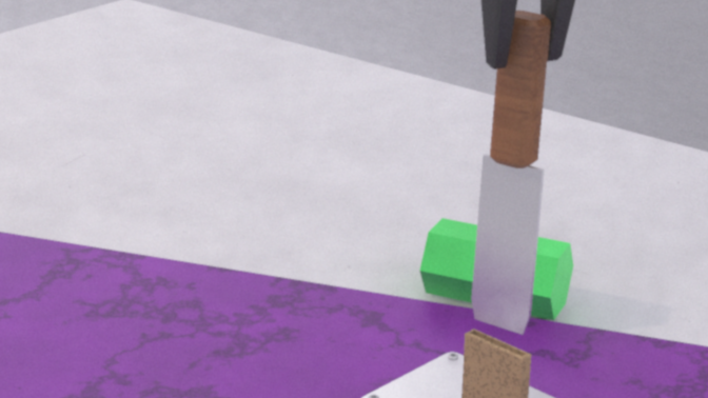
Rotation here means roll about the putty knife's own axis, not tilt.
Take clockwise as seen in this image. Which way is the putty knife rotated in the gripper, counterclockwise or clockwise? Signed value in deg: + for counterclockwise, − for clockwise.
28
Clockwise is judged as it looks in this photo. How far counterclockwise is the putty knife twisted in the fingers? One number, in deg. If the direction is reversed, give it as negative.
28
